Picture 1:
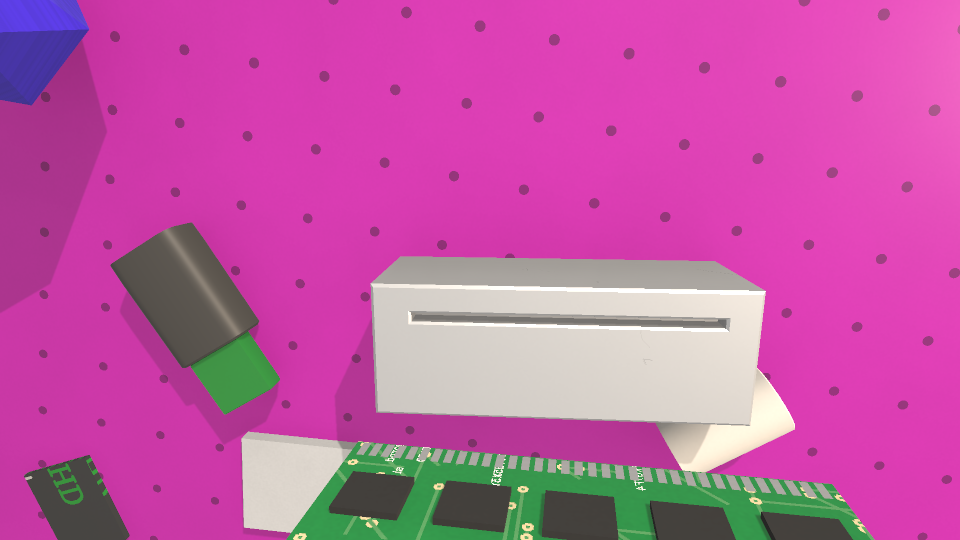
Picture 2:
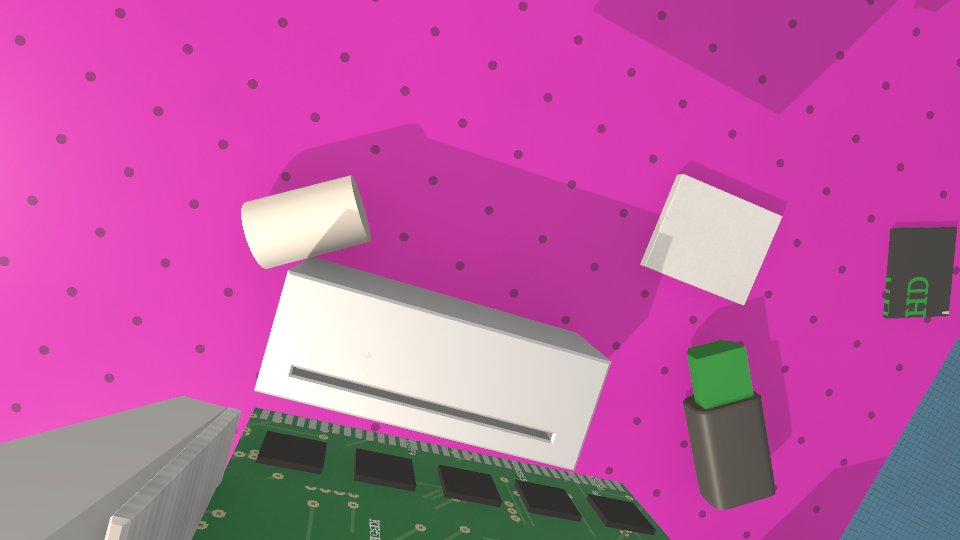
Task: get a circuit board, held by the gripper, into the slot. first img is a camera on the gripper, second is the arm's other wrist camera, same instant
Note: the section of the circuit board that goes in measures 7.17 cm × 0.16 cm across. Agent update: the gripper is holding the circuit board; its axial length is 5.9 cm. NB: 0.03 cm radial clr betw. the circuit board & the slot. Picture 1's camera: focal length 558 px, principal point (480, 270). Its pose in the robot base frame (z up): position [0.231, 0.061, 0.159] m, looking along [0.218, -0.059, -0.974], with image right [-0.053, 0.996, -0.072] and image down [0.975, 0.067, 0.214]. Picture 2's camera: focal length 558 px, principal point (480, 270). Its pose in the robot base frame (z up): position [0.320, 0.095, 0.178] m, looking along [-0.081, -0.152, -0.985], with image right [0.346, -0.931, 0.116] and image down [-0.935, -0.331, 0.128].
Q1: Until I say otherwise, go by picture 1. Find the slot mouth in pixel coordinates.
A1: (565, 321)
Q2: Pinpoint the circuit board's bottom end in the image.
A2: (579, 465)
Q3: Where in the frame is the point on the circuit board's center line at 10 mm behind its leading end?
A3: (579, 505)
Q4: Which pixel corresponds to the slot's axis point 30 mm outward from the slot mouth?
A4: (579, 372)
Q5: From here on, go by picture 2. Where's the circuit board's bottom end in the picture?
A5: (452, 451)
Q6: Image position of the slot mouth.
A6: (426, 405)
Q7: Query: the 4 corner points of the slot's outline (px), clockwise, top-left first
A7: (296, 368), (550, 433), (548, 440), (294, 375)
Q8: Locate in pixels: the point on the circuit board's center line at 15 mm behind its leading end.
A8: (466, 495)
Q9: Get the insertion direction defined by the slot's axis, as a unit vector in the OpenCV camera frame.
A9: [-0.12, -0.13, 0.99]
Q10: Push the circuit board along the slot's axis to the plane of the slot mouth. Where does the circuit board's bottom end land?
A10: (440, 375)
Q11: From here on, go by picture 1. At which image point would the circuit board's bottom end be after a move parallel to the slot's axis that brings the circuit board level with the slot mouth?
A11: (559, 357)
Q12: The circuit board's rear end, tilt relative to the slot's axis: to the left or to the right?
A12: Left
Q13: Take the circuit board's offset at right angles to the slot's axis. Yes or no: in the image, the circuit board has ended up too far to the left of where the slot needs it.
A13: Yes
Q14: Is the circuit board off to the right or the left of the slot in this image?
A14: The left
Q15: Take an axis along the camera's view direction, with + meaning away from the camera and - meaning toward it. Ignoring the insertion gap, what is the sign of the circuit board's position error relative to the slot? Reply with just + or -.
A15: +
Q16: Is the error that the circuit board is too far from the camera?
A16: Yes
